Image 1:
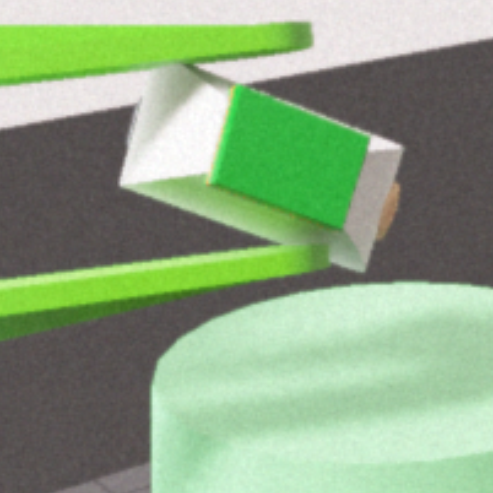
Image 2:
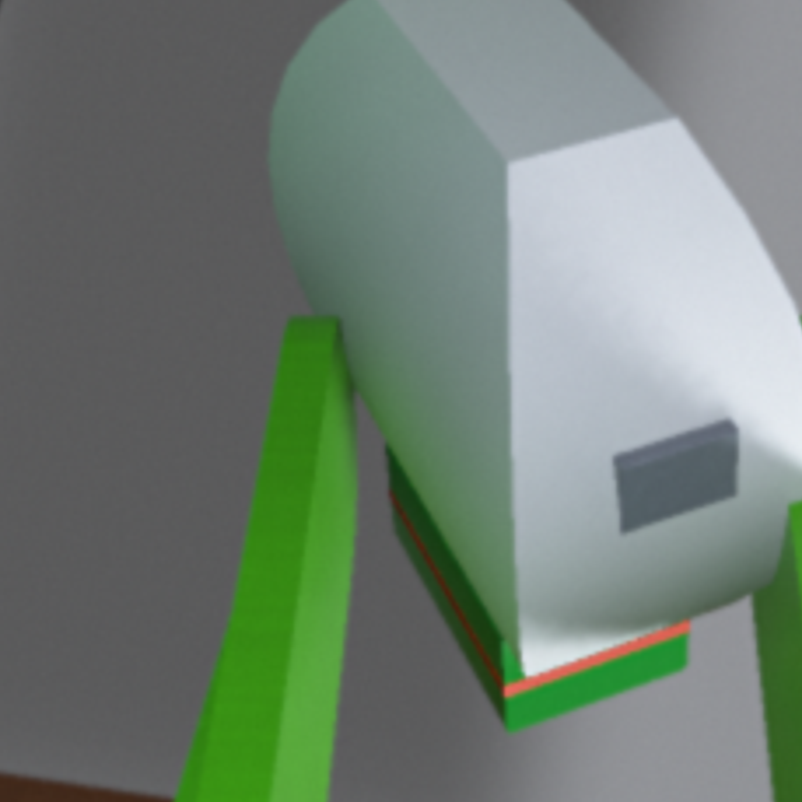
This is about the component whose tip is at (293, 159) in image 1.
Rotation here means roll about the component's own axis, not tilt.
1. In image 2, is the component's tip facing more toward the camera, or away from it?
Away

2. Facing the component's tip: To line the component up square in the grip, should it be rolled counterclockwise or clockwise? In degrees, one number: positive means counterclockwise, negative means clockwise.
24

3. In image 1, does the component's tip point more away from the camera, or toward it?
Toward

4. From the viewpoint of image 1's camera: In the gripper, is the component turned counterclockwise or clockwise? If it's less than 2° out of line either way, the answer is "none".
Clockwise

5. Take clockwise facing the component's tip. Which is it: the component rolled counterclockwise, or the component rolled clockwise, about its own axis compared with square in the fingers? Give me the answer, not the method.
Clockwise
